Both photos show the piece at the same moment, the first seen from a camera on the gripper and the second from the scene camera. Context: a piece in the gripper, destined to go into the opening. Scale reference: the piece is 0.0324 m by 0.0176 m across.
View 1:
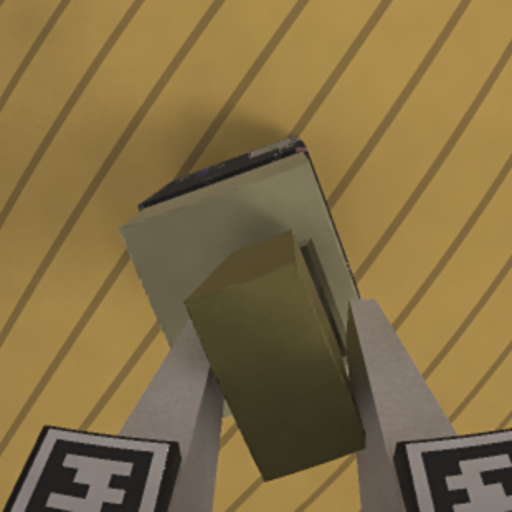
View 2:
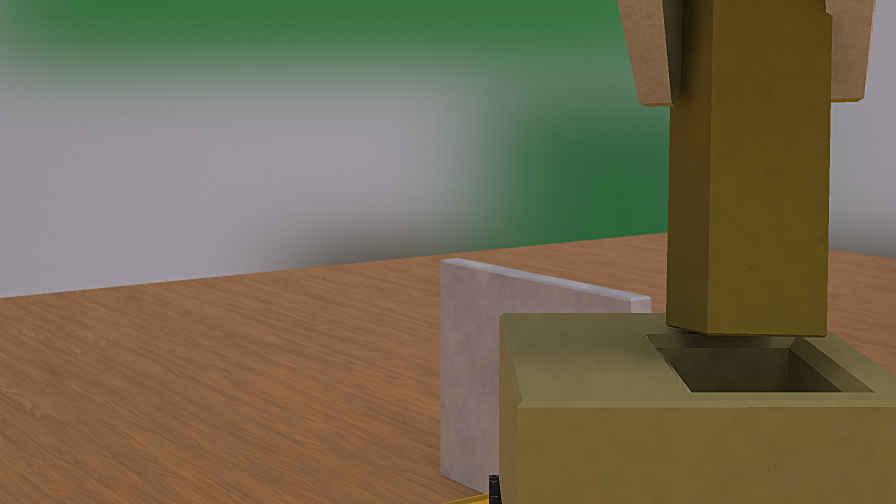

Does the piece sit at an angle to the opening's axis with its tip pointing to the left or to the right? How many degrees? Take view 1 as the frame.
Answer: Right, 1°
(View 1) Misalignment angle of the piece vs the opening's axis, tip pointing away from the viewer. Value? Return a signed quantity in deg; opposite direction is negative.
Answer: 9
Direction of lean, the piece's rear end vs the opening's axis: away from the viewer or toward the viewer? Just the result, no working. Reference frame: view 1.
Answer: Toward
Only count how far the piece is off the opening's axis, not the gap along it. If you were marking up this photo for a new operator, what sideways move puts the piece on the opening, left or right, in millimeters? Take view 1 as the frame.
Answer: Right, 2 mm
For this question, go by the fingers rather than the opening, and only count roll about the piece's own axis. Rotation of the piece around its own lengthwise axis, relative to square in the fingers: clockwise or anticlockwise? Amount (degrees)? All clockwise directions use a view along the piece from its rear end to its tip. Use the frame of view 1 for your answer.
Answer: Anticlockwise, 21°
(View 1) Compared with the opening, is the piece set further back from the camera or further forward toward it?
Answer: Further forward
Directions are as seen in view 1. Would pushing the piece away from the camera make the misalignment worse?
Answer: No
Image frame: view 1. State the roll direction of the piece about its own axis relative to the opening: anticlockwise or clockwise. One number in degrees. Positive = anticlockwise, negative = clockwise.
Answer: 1
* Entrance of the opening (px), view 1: [292, 317]
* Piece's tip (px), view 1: [283, 295]
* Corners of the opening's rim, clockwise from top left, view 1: [232, 272], [306, 246], [348, 358], [277, 382]
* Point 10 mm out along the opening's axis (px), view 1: [293, 331]
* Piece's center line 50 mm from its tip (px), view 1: [281, 346]
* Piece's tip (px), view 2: [740, 331]
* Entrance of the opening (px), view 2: [748, 360]
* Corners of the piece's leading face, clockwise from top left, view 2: [665, 326], [768, 328], [826, 337], [707, 335]
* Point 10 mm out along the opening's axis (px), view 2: [750, 295]
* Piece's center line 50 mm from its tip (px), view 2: [745, 17]
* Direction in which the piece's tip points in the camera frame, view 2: [-0.02, 1.00, -0.02]
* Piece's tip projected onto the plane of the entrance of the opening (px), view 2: [739, 349]
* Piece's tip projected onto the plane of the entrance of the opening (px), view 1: [283, 292]
